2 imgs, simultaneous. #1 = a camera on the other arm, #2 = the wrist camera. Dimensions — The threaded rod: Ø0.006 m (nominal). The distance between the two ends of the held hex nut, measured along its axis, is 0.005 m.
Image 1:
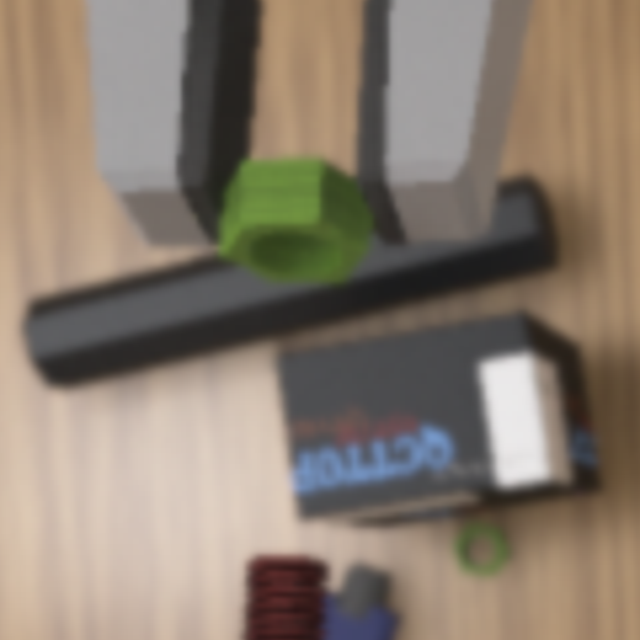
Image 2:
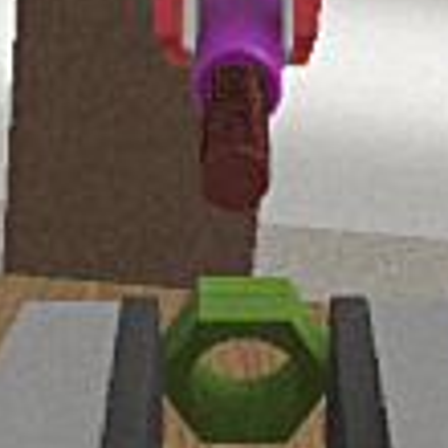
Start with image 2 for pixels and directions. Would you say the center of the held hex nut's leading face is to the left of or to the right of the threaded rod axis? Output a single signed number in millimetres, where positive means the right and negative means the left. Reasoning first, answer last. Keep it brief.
Leading end at [244, 336], threaded rod at [234, 180]
Gap along the axis ≈ 23.3 mm
Pushed straight on, it lands at [245, 188]
Its miss has a component of 11.8 px to the right
Scale that way ≈ 12.38 px/mm
Offset = 11.8 / 12.38 = 1.0 mm
Final answer: +1.0

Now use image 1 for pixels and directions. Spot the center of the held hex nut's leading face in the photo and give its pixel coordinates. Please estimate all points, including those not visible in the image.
[294, 254]

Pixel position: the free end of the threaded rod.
[288, 563]

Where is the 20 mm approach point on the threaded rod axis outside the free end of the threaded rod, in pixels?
[303, 293]

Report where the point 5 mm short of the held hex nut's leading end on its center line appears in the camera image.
[298, 193]

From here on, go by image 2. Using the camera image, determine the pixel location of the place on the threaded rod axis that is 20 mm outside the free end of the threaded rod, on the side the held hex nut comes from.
[230, 302]

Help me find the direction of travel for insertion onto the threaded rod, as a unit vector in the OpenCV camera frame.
[0.01, -0.51, 0.86]

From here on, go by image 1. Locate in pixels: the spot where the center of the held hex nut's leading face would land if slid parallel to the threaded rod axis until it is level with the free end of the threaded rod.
[277, 566]

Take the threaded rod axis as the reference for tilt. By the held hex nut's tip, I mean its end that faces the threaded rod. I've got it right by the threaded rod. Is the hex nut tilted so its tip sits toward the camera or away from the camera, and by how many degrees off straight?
Tip toward the camera, 4°

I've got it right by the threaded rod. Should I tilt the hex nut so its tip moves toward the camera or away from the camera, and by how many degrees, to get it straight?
Tip away from the camera, 4°
